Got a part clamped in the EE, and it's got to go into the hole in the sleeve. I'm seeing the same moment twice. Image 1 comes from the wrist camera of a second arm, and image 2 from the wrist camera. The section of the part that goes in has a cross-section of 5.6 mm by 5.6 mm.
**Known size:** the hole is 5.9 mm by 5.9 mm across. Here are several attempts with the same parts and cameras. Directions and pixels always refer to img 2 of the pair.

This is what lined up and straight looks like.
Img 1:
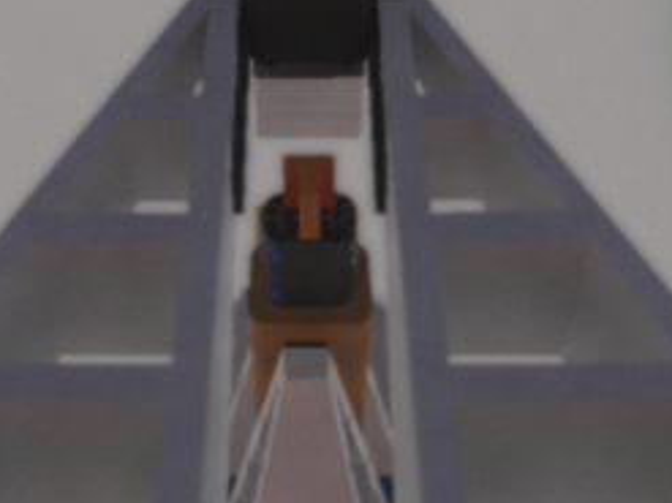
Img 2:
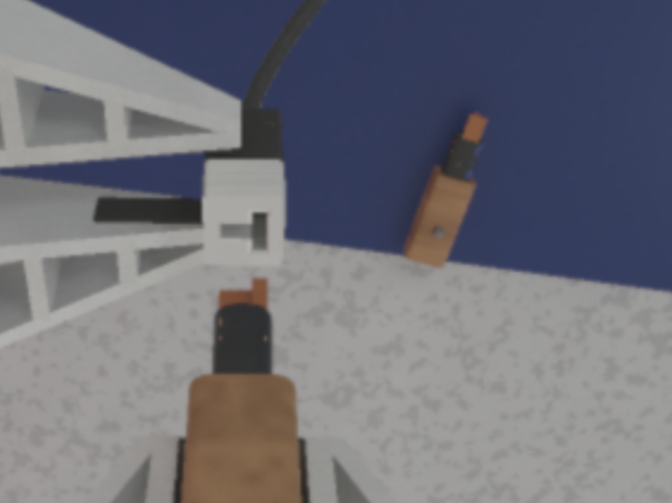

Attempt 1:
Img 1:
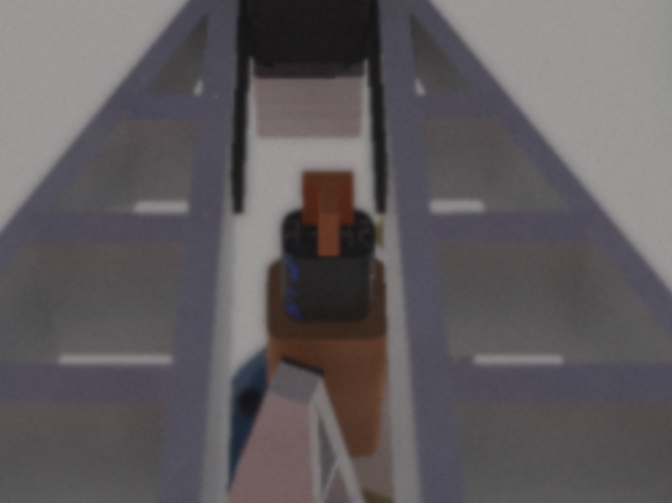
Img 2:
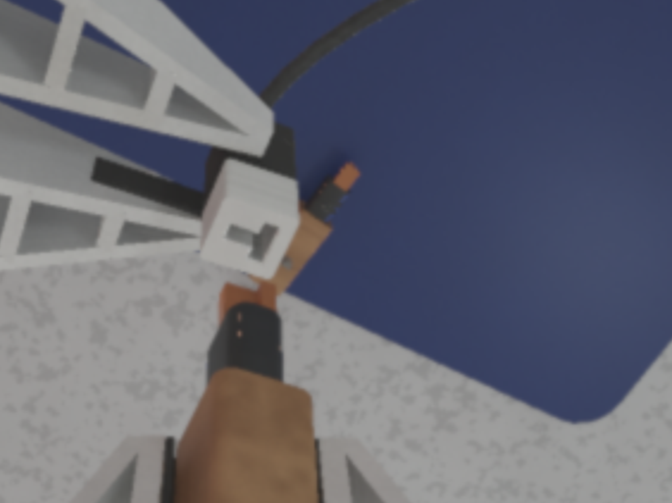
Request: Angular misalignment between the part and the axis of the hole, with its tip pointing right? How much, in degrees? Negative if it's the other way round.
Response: 0

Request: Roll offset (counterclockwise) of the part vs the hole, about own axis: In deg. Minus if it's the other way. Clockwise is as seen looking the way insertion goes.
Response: 0

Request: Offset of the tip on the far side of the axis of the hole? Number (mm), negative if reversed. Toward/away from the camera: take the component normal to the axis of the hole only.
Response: -2.3

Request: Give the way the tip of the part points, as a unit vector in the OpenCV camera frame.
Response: [0.02, -0.69, 0.72]
